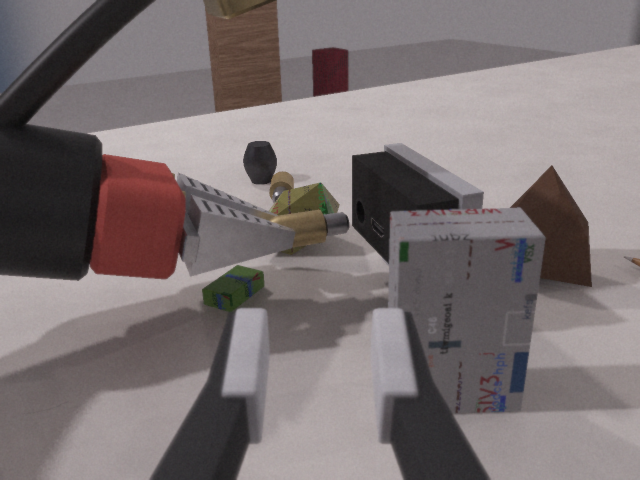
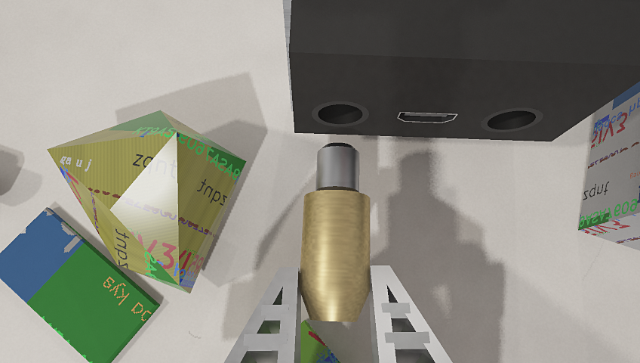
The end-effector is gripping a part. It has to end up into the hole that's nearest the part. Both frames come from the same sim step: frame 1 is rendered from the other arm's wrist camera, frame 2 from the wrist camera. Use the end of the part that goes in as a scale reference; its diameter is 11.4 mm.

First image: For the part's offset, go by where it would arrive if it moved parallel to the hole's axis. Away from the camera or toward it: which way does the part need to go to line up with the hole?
toward
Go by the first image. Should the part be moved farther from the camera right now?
No
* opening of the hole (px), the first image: [360, 212]
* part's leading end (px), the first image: [346, 222]
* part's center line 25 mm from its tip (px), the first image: [300, 229]
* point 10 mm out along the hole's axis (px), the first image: [342, 214]
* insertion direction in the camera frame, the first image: [0.95, -0.15, 0.27]
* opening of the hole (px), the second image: [340, 114]
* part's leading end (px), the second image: [338, 148]
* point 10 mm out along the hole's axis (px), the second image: [339, 150]
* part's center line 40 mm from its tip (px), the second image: [333, 303]
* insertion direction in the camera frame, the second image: [0.02, -0.96, 0.29]
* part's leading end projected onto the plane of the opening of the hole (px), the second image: [338, 122]
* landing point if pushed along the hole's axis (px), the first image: [360, 220]
